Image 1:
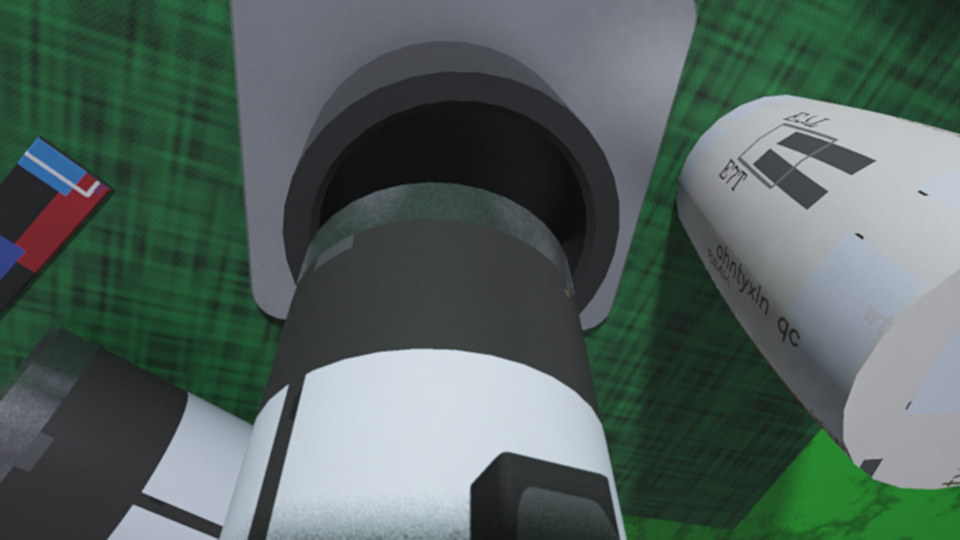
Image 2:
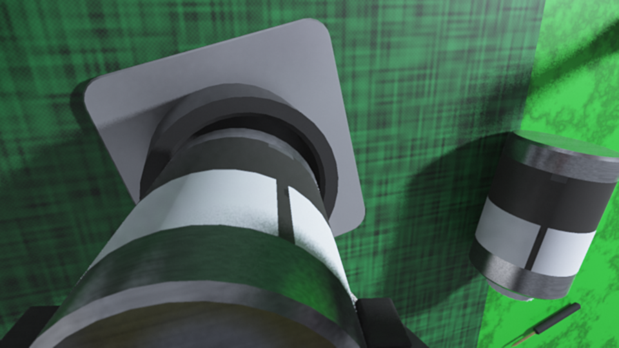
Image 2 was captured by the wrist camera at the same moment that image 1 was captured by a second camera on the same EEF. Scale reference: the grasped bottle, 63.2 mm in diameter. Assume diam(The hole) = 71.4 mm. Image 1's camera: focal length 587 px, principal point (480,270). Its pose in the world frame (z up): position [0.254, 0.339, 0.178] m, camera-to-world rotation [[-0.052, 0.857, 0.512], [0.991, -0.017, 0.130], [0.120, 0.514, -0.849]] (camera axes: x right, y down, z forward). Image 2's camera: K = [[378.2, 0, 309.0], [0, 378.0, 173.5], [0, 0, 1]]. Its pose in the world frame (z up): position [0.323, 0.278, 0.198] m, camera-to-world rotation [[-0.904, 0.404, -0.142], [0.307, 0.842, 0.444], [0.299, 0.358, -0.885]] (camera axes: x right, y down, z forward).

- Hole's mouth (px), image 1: (456,243)
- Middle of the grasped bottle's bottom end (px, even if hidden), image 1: (438,288)
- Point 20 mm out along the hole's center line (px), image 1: (464,284)
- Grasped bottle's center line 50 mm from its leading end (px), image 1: (430,483)
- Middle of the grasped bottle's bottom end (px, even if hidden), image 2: (240,203)
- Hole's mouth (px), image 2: (246,195)
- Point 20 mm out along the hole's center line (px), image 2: (254,215)
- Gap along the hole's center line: 17.3 mm
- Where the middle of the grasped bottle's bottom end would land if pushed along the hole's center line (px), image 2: (235,187)
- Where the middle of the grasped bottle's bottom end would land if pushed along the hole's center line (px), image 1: (434,253)

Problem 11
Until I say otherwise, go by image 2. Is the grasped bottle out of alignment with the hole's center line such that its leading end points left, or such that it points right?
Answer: Right

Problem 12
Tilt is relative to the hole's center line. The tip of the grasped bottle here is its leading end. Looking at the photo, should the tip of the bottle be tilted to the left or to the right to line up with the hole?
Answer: To the left.

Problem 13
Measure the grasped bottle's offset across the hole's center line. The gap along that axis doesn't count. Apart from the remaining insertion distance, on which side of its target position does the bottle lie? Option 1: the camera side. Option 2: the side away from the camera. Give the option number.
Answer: 1

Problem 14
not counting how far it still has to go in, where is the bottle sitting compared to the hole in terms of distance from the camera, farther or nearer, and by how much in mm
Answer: nearer, 5.6 mm

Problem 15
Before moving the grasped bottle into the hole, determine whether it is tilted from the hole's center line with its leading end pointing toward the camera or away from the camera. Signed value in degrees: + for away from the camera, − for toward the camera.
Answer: 3.8

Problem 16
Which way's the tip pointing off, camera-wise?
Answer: Away from the camera.

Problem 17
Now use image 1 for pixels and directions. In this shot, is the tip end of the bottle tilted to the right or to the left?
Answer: It's tilted to the right.

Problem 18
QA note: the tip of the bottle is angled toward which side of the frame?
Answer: Right

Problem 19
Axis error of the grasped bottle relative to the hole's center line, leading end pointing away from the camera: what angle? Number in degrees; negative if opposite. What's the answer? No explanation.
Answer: -10.1

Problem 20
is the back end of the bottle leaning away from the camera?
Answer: yes
